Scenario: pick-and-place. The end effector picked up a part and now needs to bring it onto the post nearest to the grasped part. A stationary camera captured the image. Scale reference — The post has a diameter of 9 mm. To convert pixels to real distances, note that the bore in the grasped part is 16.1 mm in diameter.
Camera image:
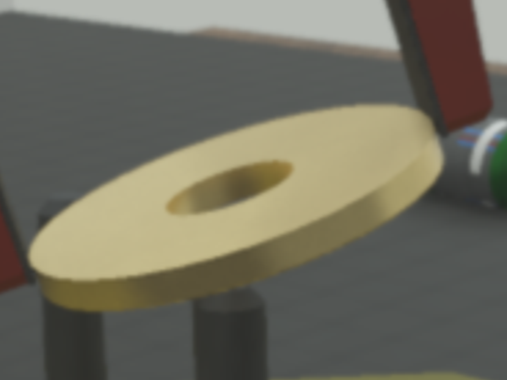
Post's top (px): (228, 285)
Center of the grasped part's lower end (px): (240, 219)
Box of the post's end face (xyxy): [207, 279, 249, 291]
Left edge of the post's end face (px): (207, 286)
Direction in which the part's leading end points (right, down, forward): [0.31, 0.90, 0.30]
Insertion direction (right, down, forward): [0.03, 0.96, 0.26]
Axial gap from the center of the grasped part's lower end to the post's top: 0.84 cm
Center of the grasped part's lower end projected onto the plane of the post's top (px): (242, 286)
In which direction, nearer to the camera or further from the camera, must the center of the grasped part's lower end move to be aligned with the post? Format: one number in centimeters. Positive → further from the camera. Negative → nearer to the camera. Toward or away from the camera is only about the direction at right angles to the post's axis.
0.07
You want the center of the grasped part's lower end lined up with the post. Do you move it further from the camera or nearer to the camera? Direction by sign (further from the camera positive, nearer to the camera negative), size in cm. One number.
0.07
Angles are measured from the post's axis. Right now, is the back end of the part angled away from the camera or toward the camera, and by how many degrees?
Toward the camera, 2.7 degrees
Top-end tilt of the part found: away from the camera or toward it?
The top end is tilted 2.7° toward the camera.
